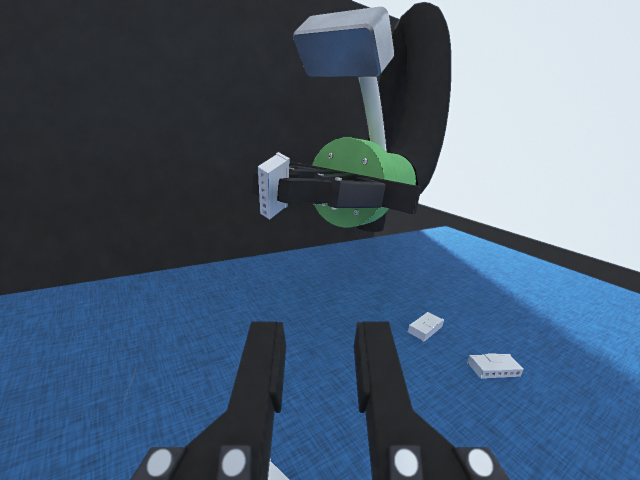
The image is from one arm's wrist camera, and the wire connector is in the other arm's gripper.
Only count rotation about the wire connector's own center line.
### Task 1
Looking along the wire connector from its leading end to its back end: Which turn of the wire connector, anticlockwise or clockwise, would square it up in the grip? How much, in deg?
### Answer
18° anticlockwise
